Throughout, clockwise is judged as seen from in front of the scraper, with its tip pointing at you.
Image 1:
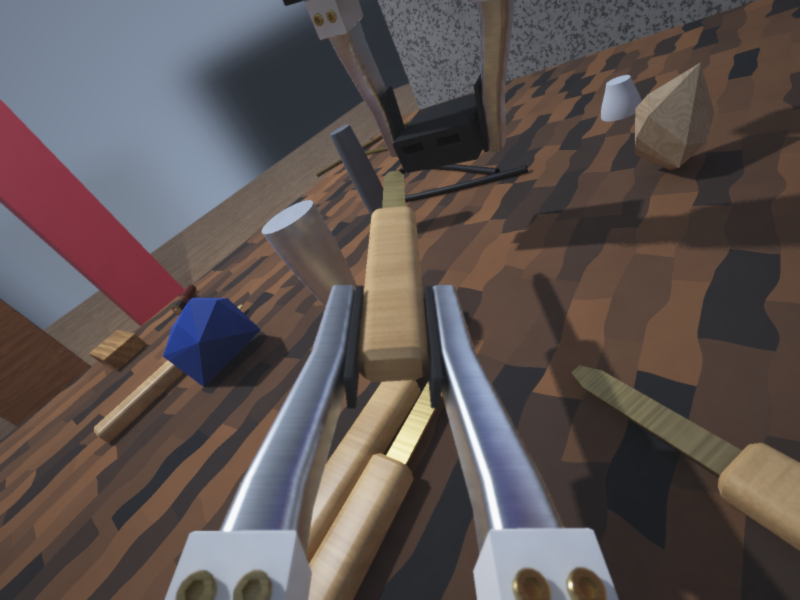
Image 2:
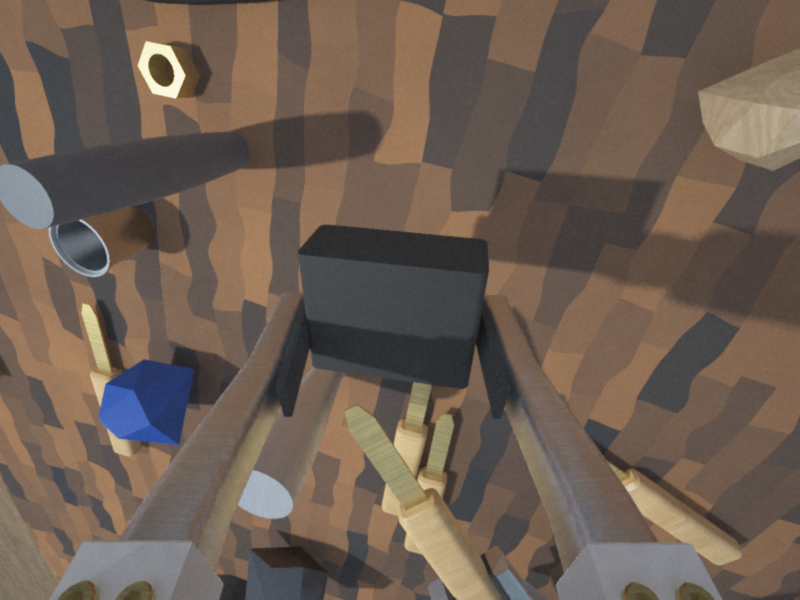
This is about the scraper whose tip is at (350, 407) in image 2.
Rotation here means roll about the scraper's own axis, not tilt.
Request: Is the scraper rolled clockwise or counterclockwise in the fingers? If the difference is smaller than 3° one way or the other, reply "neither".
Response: Clockwise
